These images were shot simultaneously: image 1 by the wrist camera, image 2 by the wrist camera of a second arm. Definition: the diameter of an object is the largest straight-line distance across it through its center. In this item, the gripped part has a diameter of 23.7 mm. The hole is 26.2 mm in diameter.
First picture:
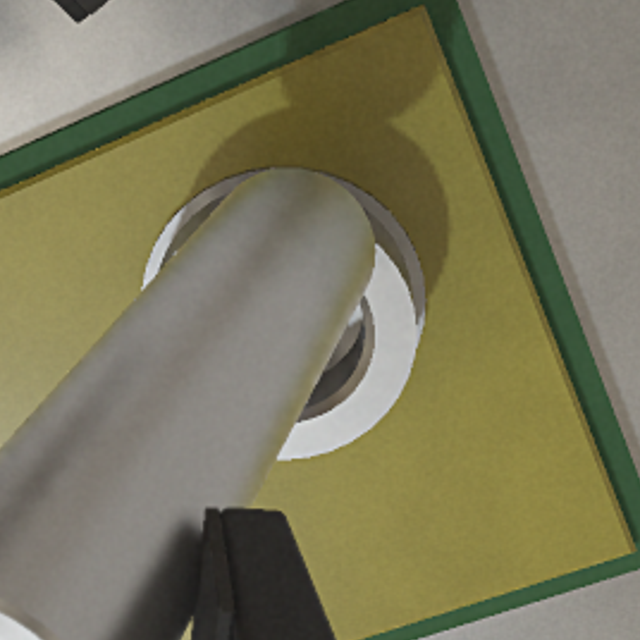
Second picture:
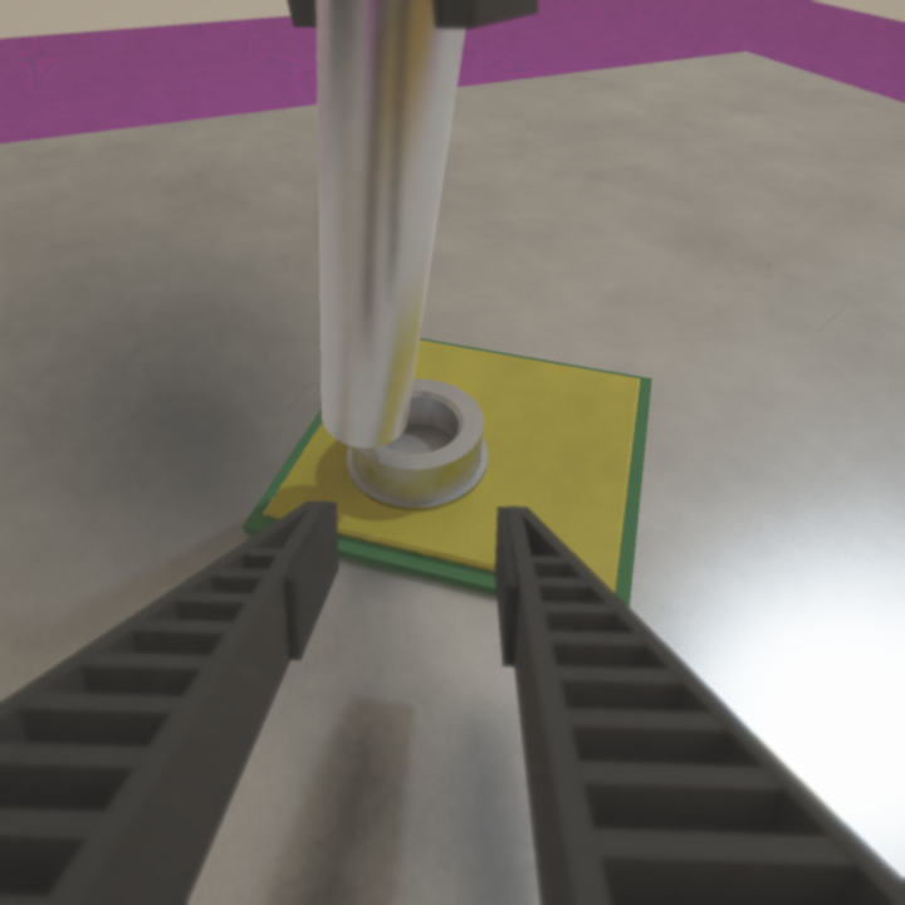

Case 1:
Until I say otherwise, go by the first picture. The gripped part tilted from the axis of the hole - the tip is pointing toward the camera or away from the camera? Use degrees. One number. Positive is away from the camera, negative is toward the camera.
-1
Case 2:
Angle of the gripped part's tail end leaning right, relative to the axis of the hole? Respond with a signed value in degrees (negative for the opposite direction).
-11
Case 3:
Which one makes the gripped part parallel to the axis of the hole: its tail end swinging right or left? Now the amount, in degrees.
11° right
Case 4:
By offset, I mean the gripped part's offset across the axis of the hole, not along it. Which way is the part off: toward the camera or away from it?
Toward the camera, 18 mm.
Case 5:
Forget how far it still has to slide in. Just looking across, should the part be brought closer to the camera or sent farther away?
farther away
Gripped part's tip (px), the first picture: x=291, y=250
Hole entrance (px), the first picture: x=278, y=337
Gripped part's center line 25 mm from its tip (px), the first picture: x=250, y=308
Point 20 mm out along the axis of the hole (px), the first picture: x=274, y=387
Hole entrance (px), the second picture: x=416, y=420
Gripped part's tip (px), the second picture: x=365, y=414
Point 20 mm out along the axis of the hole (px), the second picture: x=414, y=368
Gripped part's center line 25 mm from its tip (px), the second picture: x=369, y=347
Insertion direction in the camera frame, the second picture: [-0.01, 0.71, 0.70]
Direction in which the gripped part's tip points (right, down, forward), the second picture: [-0.15, 0.62, 0.77]
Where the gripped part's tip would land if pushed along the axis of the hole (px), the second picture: x=369, y=449
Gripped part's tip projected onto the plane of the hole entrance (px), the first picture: x=293, y=221
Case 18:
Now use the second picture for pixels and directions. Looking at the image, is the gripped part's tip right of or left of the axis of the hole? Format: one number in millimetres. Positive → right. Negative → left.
-15
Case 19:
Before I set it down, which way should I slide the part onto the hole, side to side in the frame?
Right
